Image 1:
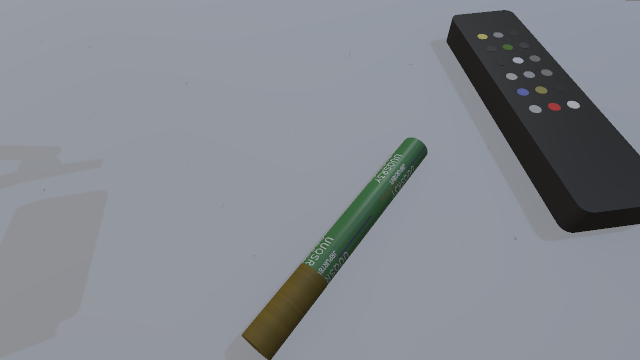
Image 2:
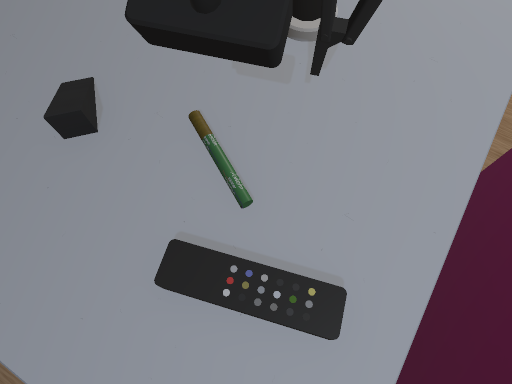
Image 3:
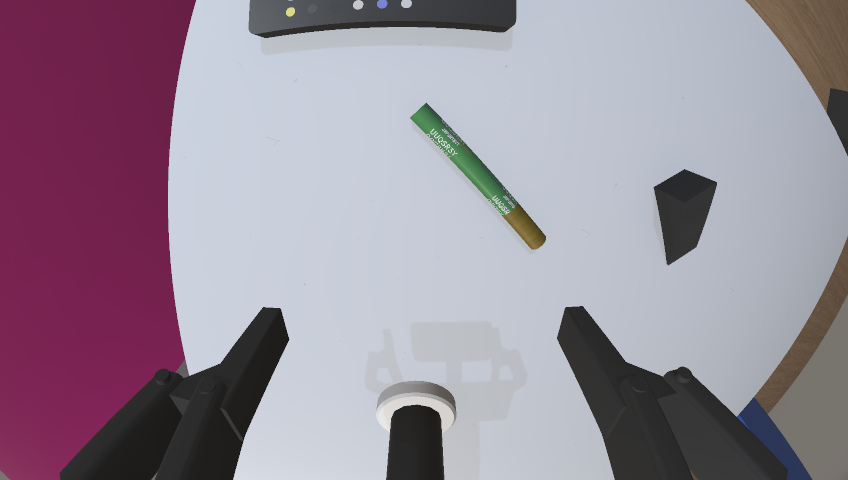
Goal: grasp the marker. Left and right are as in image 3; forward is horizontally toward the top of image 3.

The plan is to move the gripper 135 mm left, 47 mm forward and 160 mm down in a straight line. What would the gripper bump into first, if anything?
Nothing
